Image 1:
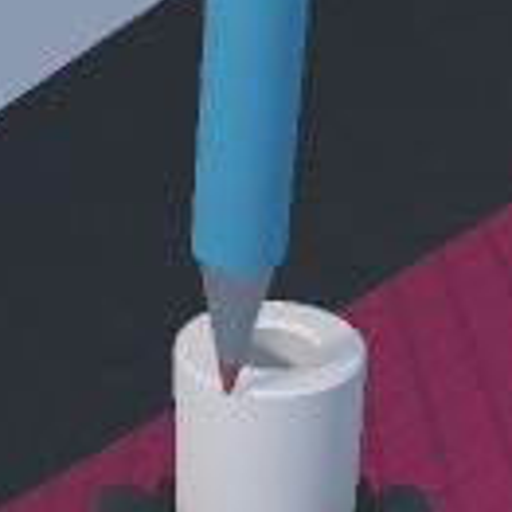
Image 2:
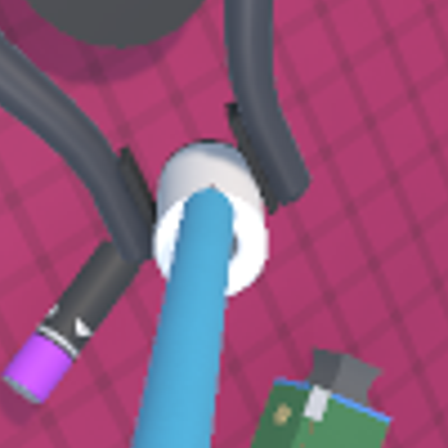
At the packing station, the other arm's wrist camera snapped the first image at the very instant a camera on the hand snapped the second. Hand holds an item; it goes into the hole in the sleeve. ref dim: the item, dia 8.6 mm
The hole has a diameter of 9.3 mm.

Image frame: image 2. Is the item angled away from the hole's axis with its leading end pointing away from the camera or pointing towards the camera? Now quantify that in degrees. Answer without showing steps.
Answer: away, 1°
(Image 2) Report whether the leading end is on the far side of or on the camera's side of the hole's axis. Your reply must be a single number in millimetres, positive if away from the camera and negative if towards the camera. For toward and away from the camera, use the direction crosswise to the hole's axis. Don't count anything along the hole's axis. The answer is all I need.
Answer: -11.0
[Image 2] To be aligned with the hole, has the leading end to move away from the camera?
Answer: yes
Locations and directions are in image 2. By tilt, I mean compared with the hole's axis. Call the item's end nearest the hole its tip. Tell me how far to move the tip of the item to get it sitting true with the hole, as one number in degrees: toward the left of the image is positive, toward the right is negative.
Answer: 3°
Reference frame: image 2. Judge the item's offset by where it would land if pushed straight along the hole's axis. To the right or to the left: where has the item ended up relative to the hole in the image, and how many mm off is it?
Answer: To the right, 0.7 mm
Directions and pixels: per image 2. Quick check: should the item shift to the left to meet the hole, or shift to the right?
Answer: It should shift to the left.
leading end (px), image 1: x=227, y=392
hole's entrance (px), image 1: x=270, y=343
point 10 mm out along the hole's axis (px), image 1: x=274, y=256
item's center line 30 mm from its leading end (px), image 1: x=249, y=101
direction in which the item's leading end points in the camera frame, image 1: [-0.06, 0.92, 0.38]
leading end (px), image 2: x=212, y=187
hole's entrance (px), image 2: x=210, y=247
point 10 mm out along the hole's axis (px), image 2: x=211, y=266
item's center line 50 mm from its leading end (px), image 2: x=196, y=287
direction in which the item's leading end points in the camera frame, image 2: [0.14, -0.18, 0.97]
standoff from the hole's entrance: 0.2 mm
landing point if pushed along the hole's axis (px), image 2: x=212, y=186
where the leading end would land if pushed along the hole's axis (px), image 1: x=227, y=393
